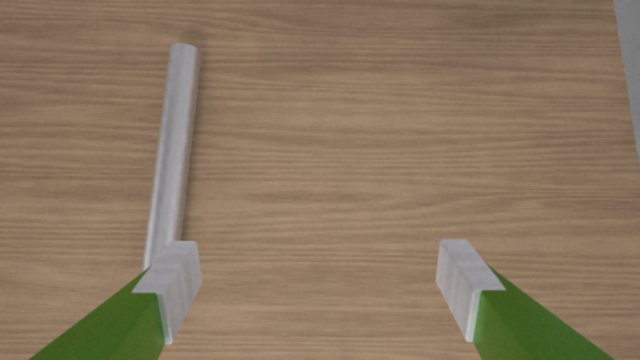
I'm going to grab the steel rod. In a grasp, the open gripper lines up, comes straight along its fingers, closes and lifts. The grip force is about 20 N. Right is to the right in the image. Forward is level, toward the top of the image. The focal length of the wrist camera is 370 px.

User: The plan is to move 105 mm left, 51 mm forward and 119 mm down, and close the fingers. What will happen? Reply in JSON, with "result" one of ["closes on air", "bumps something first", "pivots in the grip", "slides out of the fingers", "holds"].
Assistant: {"result": "holds"}

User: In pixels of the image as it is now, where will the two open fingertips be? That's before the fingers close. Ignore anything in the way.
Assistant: (108, 182) and (229, 181)

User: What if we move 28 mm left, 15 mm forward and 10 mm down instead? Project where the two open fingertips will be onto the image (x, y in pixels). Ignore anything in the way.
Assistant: (139, 223) and (356, 222)

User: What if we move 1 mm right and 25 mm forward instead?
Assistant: (208, 194) and (437, 193)

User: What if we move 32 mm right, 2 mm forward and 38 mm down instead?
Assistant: (295, 256) and (480, 255)

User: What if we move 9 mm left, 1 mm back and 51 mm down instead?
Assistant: (213, 262) and (386, 261)
